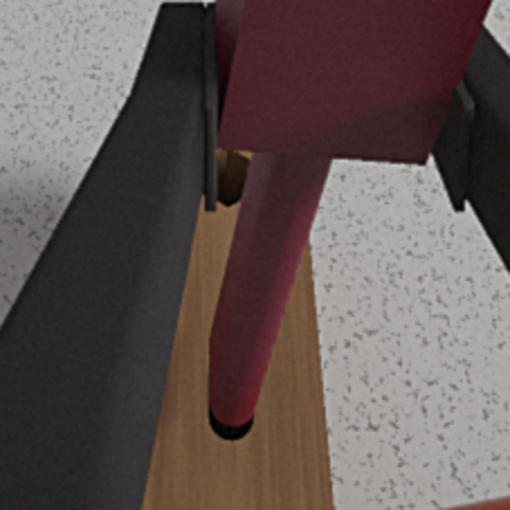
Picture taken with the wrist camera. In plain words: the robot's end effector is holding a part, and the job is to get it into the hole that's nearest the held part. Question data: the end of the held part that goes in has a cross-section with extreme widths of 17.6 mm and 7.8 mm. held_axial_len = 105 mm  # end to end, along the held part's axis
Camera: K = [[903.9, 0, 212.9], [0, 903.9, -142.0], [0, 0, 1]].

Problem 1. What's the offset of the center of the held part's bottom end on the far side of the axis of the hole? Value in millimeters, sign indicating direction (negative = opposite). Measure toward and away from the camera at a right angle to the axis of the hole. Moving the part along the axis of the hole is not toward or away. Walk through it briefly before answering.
Tip at (230, 373), hole at (230, 384)
Gap along the axis ≈ 8.2 mm
Pushed straight in, it lands at (230, 394)
Its miss has a component of 9.1 px nearer to the camera
Scale that way ≈ 6.03 px/mm
Offset = 9.1 / 6.03 = 1.5 mm
Answer: -1.5
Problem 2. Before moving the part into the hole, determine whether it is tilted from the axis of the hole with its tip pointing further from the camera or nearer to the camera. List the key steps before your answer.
Tip at (230, 373)
50 mm back along its center line: (279, 193)
If it were straight, that would be at (234, 212)
The difference has a component of 22.4 px further from the camera
At about 6.51 px/mm, that's 22.4 / 6.51 = 3.4 mm
Its upper end leans asin(3.4 / 50) = 4° that way, so its tip points nearer to the camera
Answer: nearer
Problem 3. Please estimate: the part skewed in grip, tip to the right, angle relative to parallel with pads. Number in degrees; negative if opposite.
-7
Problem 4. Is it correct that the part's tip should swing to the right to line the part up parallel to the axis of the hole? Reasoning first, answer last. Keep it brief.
Tip at (230, 373)
50 mm back along its center line: (279, 193)
If it were straight, that would be at (234, 212)
The difference has a component of 44.7 px to the right
At about 7.16 px/mm, that's 44.7 / 7.16 = 6.2 mm
Its upper end leans asin(6.2 / 50) = 7° that way, so its tip points to the left
Answer: yes
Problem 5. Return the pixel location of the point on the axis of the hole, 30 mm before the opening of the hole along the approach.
(233, 302)
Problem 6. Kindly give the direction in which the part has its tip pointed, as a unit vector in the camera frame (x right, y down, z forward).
[-0.13, 0.82, 0.55]
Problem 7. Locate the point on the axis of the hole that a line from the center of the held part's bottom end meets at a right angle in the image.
(231, 364)
